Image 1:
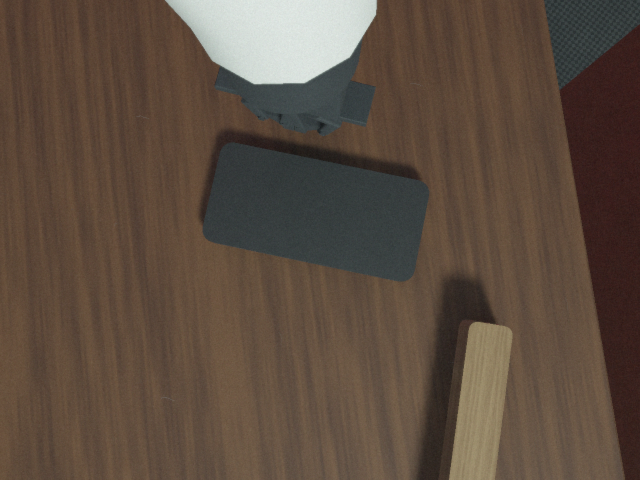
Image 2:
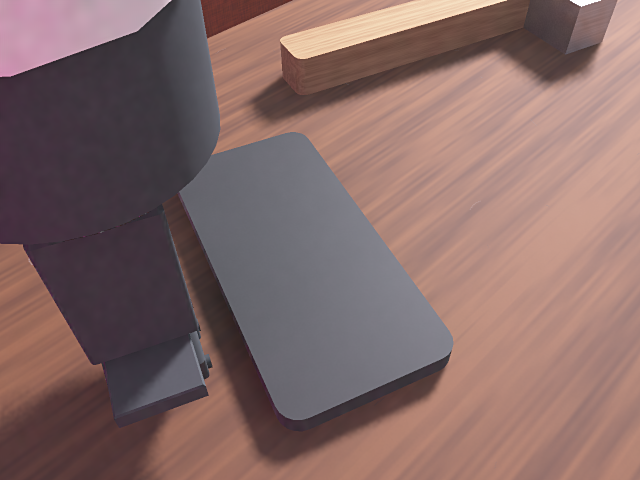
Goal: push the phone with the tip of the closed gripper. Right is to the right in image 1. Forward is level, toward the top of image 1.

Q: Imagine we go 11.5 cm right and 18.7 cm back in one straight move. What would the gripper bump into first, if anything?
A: The phone
